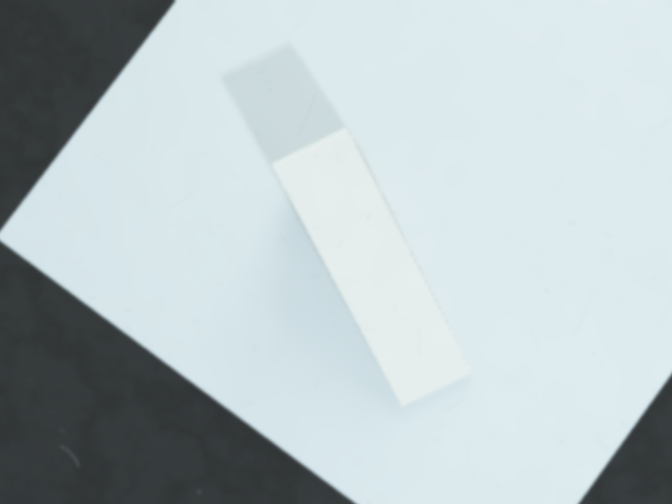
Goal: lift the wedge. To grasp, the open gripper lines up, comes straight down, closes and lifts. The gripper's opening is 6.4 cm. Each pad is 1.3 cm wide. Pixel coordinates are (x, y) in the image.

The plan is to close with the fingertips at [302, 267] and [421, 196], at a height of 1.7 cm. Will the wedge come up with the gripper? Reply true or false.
true
